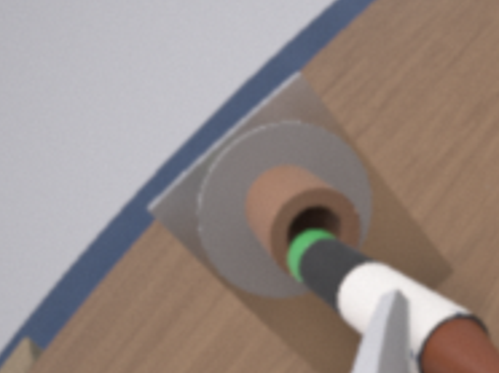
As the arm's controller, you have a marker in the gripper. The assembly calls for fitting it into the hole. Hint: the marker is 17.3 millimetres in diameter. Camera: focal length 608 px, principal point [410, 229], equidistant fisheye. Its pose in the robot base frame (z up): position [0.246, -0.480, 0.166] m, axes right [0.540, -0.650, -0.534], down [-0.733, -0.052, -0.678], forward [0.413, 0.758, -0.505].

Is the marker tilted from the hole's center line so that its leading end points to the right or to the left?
Left

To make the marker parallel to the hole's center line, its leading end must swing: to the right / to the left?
Right

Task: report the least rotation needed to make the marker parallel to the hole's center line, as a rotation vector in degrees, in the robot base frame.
[3, -1, -5]

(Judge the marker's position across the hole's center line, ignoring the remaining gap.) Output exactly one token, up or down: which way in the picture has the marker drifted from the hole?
down

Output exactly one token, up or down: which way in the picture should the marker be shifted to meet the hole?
up

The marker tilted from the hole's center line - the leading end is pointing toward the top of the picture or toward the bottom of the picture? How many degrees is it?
Down, 5 degrees

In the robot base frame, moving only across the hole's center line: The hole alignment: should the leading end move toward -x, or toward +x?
+x

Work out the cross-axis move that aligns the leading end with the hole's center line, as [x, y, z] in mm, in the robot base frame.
[5.3, -1.8, -0.2]

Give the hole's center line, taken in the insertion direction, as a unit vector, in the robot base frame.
[0.32, 0.95, 0.00]

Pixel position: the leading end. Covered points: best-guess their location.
[313, 256]

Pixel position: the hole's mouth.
[316, 235]

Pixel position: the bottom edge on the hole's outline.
[317, 261]

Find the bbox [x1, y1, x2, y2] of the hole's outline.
[288, 207, 343, 262]

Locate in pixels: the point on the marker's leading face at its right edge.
[335, 253]

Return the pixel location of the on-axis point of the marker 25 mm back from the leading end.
[343, 277]

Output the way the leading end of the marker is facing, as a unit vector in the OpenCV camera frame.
[-0.48, -0.19, 0.86]

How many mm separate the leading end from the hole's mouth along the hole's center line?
11 mm

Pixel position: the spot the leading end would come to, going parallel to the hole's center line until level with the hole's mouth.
[303, 246]
